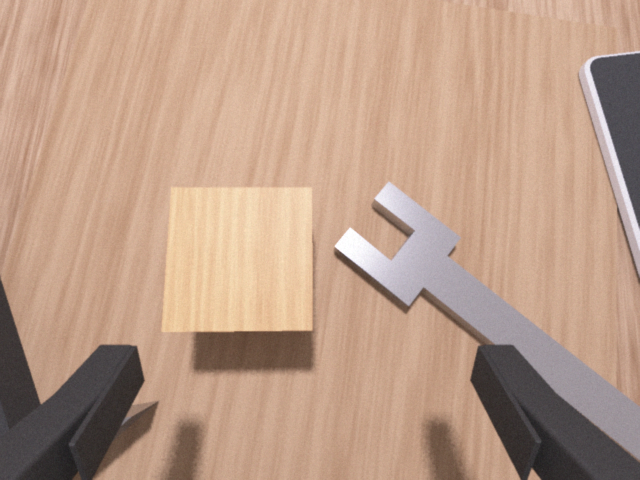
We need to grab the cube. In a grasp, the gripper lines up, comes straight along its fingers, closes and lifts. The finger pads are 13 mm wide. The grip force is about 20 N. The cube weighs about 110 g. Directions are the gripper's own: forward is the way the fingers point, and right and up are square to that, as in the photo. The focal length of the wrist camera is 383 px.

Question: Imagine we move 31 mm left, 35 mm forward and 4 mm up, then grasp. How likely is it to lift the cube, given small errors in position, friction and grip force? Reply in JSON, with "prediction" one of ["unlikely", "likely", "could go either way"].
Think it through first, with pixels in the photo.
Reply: Open fingertips: (90, 284) and (352, 285)
Their height above the table: 69 mm
Way in: clear.
Between the pads: nothing. They close 10 mm short of it.
Answer: {"prediction": "unlikely"}

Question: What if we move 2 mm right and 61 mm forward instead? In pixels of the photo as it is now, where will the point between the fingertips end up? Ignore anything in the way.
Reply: (315, 263)

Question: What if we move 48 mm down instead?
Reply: (308, 474)
